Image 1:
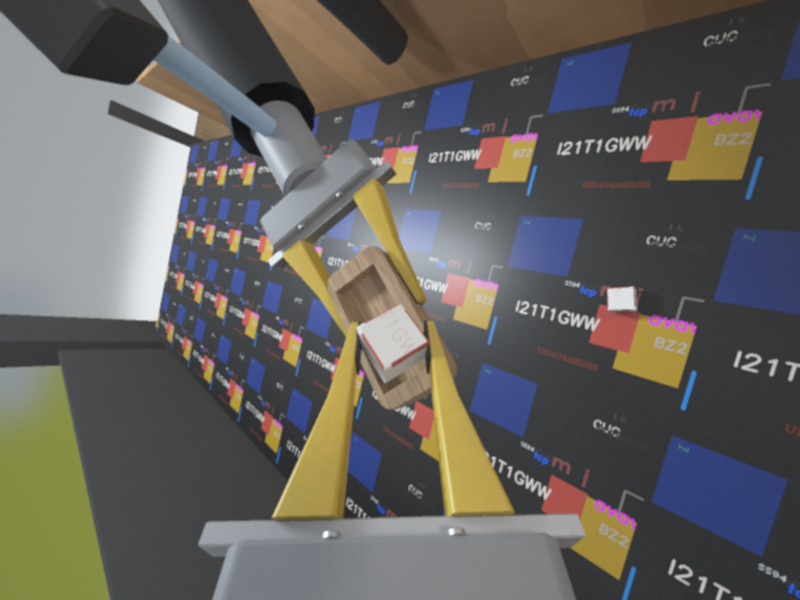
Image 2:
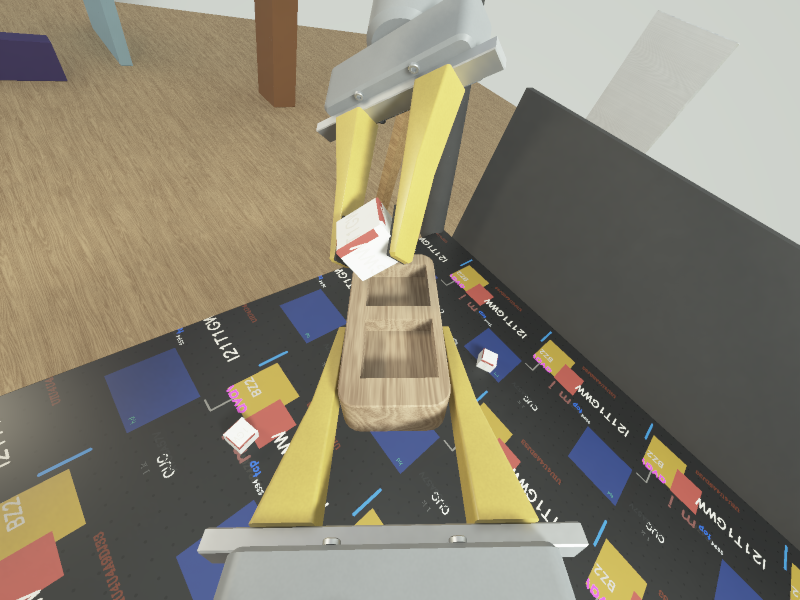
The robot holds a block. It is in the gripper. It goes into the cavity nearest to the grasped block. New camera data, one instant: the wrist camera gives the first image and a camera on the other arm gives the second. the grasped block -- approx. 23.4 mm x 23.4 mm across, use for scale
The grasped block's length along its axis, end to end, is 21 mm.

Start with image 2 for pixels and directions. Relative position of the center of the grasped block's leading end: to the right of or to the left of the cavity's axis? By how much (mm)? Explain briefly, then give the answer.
Leading end at (382,254), cavity at (397,283)
Gap along the axis ≈ 16.6 mm
Pushed straight in, it lands at (383,280)
Its miss has a component of 14.5 px left
Scale that way ≈ 1.95 px/mm
Offset = 14.5 / 1.95 = 7.4 mm
So: 7.4 mm left

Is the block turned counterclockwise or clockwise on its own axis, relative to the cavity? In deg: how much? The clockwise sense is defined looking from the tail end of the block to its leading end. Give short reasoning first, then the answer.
Across its leading end, its midline runs from (363,265) to (401,243)
Matched to the cavity, that would run from (363,263) to (402,245)
So it's rolled about 7° counterclockwise
So: 7° counterclockwise

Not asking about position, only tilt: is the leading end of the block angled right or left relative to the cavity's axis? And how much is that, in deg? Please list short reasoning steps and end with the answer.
Leading end at (382,254)
20 mm back along its center line: (358,225)
If it were straight, that would be at (381,217)
The difference has a component of 23.2 px left
At about 2.29 px/mm, that's 23.2 / 2.29 = 10.1 mm
Its tail end leans asin(10.1 / 20) = 30° that way, so its leading end points right
So: 30° right

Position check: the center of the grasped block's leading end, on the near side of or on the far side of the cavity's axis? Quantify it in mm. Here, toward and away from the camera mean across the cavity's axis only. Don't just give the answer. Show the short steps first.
Image 2: leading end at (382,254), cavity at (397,283)
Image 1: leading end at (392,351), cavity at (393,355)
Let g be the gap along the axis, d the offset away from image 2's camera, and s the offset to the right in image 2
s ≈ -7.4 mm
In image 2 it looks 14.0 mm out along the axis: 0.74 g + 0.68 d + 0.02 s = 14.0
In image 1 it looks 0.2 mm out along the axis: 0.43 g - 0.52 d + 0.74 s = 0.2
Solving: g = 16.6 mm, d = 2.8 mm
So: 2.8 mm to the far side

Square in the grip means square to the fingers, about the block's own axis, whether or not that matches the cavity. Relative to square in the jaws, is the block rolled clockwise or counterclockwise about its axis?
Counterclockwise
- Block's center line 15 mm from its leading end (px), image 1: (392,339)
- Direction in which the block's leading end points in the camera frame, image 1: [-0.02, 0.50, 0.87]
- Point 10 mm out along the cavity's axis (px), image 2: (398,268)
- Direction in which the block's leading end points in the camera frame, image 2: [0.49, 0.55, 0.67]
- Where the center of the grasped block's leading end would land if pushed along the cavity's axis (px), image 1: (406,352)
